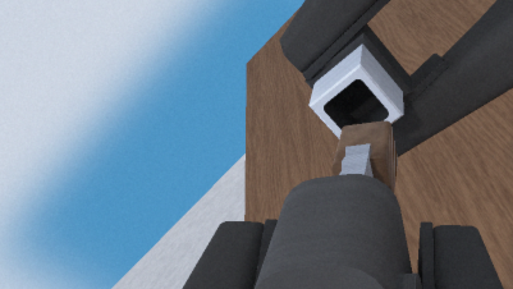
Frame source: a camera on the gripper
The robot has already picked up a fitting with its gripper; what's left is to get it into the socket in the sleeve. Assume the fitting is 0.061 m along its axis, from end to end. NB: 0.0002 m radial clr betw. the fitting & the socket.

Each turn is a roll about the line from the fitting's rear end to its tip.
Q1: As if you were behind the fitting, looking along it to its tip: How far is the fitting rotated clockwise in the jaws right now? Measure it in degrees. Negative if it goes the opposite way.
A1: -11
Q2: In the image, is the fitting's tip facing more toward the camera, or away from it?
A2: Away
